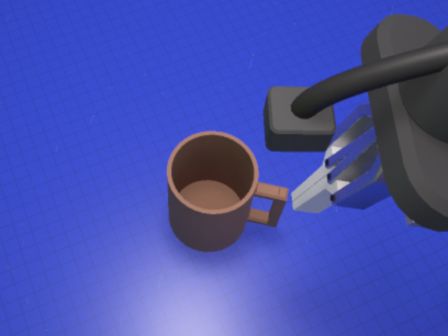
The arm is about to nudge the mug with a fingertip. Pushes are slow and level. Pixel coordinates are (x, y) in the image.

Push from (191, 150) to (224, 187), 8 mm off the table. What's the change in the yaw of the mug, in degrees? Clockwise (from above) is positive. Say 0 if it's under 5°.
38
